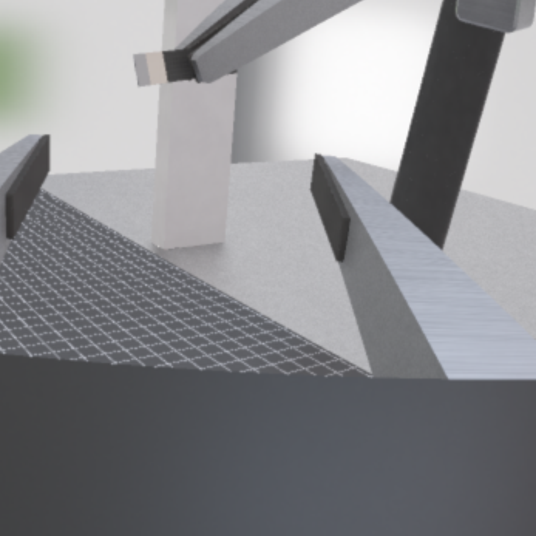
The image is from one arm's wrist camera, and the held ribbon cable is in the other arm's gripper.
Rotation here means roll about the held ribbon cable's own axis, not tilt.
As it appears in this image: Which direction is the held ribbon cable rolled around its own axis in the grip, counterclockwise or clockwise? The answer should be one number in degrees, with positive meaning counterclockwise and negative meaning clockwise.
18
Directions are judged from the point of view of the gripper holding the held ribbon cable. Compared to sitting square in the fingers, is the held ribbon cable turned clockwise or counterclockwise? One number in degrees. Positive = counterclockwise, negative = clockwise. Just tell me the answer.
-18
